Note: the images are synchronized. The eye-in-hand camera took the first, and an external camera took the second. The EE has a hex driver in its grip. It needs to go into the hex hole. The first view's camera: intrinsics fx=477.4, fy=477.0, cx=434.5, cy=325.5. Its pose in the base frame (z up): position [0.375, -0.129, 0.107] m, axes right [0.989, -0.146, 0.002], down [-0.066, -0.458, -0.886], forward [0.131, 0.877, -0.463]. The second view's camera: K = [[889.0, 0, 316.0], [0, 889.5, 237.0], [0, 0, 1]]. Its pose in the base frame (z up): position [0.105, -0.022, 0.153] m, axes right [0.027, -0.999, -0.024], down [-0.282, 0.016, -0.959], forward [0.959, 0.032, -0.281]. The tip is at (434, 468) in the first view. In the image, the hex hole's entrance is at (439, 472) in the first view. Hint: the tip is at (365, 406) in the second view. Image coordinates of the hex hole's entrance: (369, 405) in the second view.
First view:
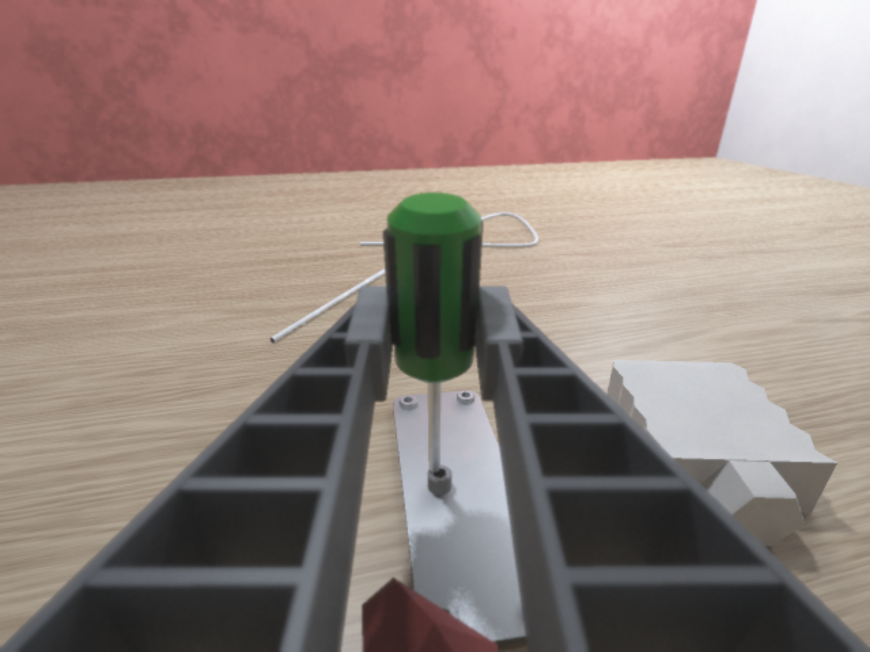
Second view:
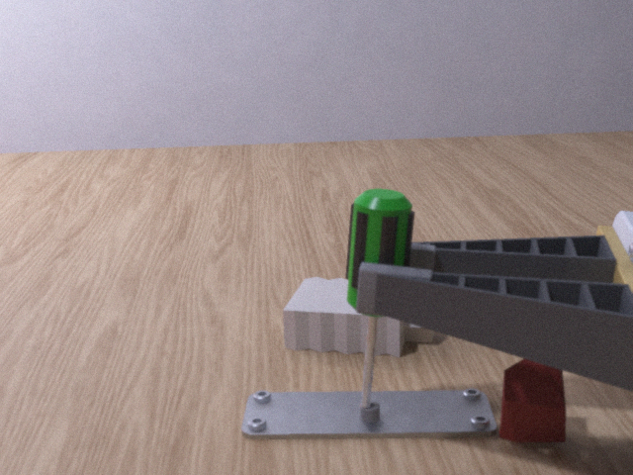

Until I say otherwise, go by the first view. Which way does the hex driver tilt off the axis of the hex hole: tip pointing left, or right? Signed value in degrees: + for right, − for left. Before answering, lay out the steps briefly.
Tip at (434, 468)
50 mm back along its center line: (434, 319)
If it were straight, that would be at (434, 310)
The difference has a component of 0.4 px left
At about 4.29 px/mm, that's 0.4 / 4.29 = 0.1 mm
Its tail end leans asin(0.1 / 50) = 0° that way
Answer: 0
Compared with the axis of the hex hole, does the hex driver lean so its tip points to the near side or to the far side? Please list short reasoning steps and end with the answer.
If it were straight, the hex driver would be seen about 46° from end-on
It's seen about 41° from end-on
Its tail end leans 46 - 41 = 5° to the near side, so its tip points to the far side
Answer: far side
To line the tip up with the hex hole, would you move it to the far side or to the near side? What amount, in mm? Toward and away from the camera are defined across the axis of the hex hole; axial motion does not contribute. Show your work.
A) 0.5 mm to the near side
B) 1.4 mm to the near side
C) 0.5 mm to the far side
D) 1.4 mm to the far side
The first view: tip at (434, 468), hex hole at (439, 472)
The second view: tip at (365, 406), hex hole at (369, 405)
Let g be the gap along the axis, d the offset away from the first view's camera, and s the offset to the right in the first view
s ≈ -1.5 mm
In the first view it looks 1.2 mm out along the axis: 0.71 g + 0.7 d + 0.01 s = 1.2
In the second view it looks -1.6 mm across the axis (right is positive): -0.99 d + 0.13 s = -1.6
Solving: g = 0.3 mm, d = 1.4 mm
Answer: B
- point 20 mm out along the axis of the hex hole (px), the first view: (440, 416)
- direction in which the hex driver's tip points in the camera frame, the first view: [0.00, 0.84, 0.54]
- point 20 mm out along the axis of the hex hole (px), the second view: (369, 352)
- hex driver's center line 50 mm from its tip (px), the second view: (377, 272)
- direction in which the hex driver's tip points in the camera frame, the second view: [-0.06, 0.95, 0.30]
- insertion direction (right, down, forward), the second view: [0.02, 0.96, 0.28]
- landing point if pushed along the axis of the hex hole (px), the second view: (365, 406)
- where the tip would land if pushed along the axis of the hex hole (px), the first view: (434, 469)
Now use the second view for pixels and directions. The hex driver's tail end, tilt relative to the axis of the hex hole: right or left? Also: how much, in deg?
right, 5°
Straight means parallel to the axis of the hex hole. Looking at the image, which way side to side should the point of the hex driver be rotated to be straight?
Right
